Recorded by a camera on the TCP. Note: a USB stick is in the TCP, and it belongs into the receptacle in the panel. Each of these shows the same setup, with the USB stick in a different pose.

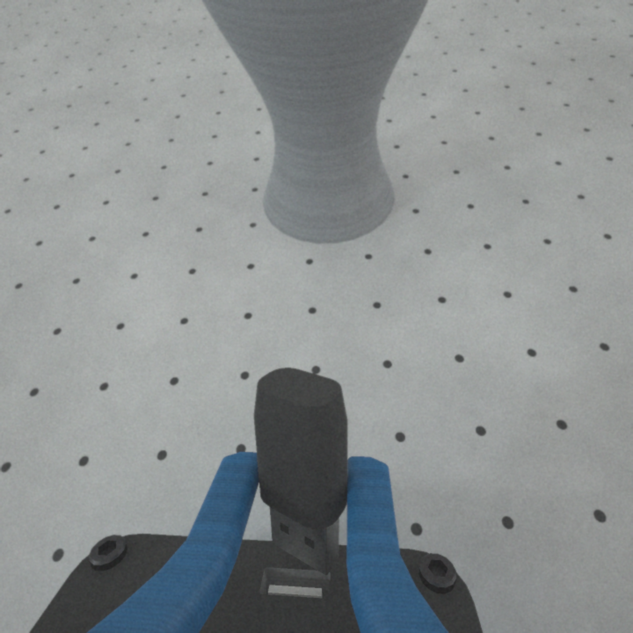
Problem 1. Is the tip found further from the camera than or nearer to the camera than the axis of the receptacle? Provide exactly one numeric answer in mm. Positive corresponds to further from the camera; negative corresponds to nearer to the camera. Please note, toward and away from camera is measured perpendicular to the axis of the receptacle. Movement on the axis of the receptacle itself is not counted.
1.9
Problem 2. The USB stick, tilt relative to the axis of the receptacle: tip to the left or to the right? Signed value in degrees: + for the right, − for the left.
0

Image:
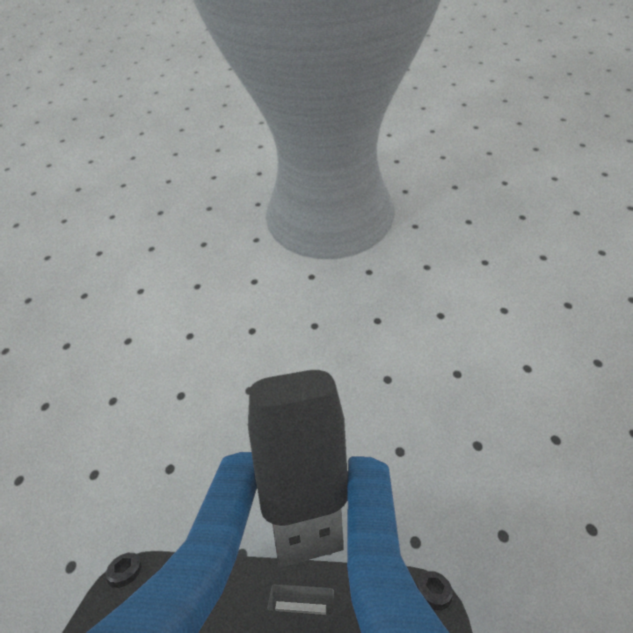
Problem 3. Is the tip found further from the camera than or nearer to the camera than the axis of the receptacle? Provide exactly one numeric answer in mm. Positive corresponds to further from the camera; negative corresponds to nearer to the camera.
0.1
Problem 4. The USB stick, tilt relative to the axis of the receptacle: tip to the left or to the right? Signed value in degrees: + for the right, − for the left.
3

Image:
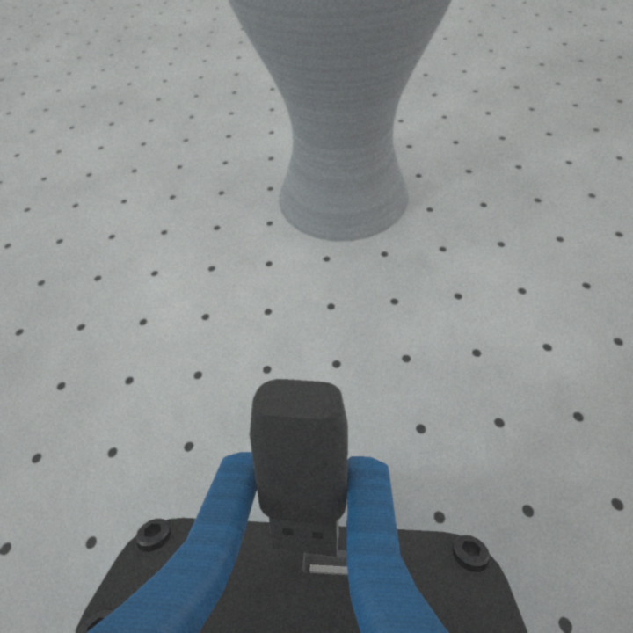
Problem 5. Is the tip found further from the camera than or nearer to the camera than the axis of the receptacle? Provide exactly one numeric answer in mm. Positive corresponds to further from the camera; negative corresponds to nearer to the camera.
0.6
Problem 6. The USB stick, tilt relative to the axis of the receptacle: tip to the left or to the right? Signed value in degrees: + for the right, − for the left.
1

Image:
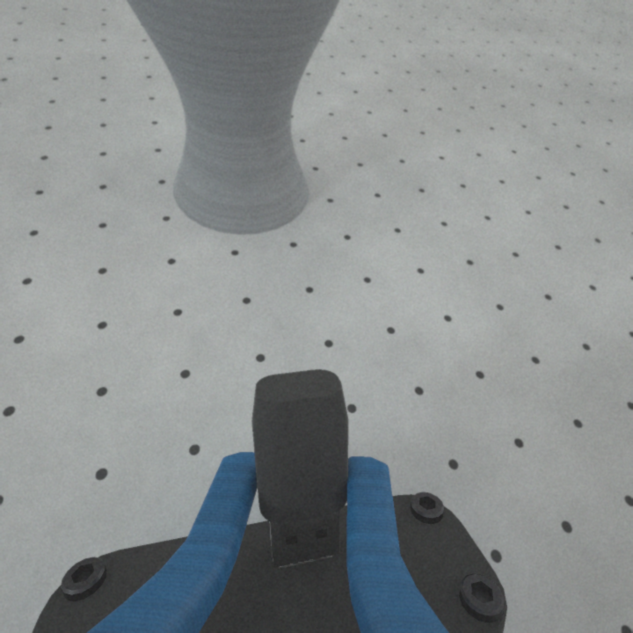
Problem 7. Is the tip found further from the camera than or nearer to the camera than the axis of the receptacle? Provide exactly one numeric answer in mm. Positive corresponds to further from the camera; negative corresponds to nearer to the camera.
-0.1
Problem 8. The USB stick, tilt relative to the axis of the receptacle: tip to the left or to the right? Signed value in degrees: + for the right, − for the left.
0

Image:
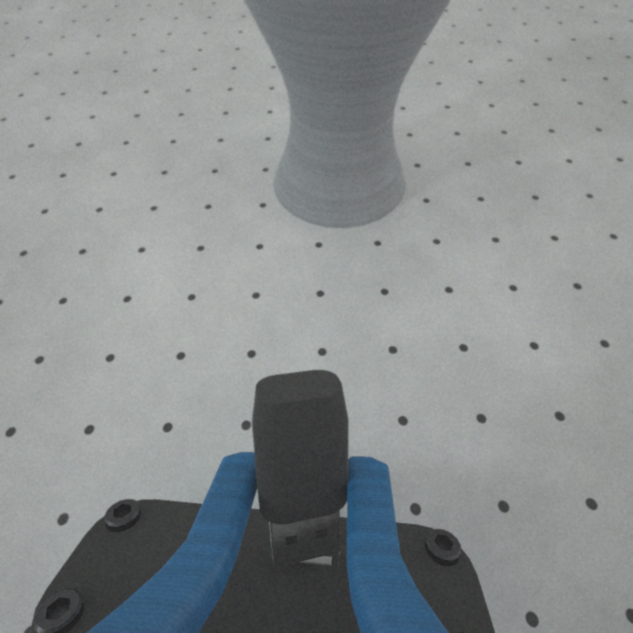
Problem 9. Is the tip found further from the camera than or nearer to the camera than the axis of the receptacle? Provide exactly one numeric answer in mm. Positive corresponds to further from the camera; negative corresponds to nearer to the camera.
-1.6
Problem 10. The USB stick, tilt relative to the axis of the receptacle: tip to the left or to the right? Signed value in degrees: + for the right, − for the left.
3

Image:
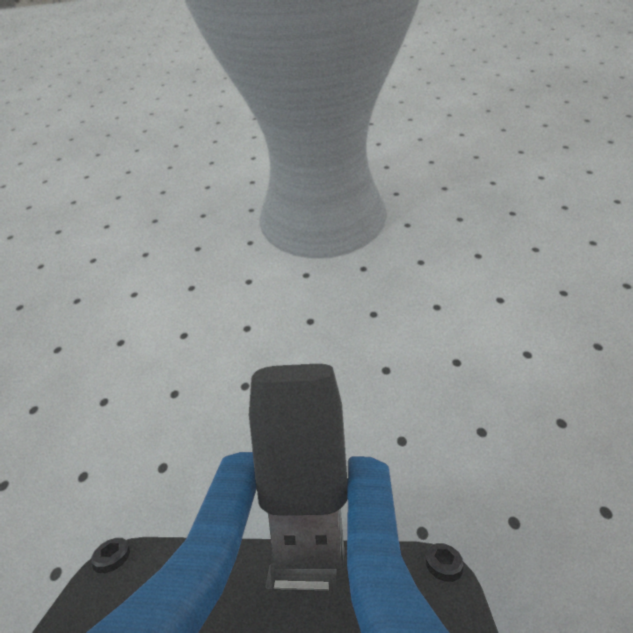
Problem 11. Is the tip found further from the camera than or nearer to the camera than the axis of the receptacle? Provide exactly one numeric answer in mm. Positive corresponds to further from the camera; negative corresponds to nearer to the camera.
-0.8
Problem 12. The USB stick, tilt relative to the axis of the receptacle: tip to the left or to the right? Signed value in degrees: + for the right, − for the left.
1

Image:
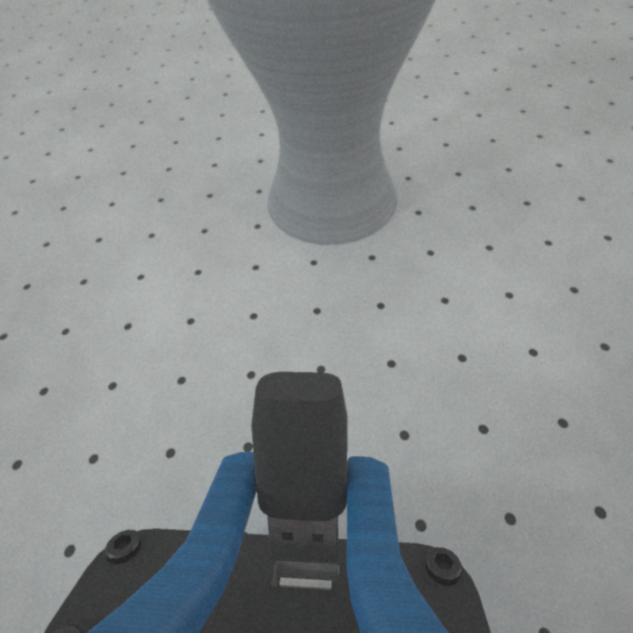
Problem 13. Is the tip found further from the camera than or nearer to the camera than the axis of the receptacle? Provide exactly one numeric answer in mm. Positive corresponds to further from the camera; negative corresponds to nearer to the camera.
0.0
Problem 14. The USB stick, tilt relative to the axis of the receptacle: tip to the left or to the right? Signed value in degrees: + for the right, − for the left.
0

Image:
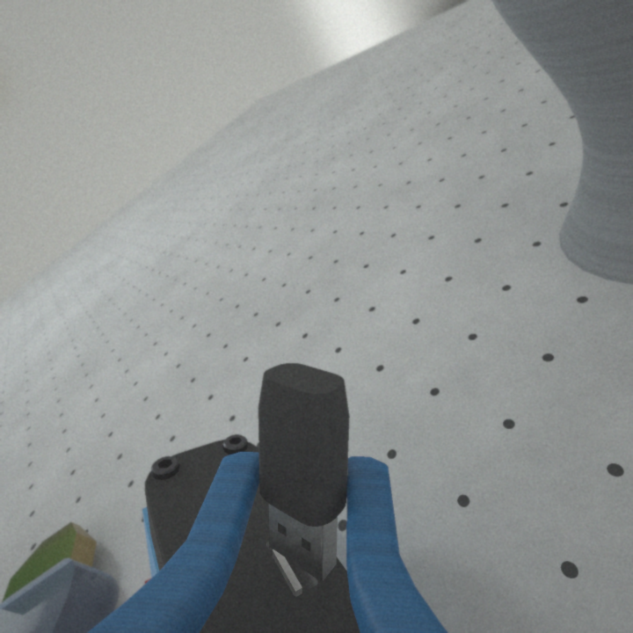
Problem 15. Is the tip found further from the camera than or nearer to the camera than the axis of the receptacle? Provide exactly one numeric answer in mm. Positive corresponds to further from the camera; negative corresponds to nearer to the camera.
-3.1
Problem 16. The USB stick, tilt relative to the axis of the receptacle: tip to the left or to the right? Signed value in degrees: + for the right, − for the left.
0
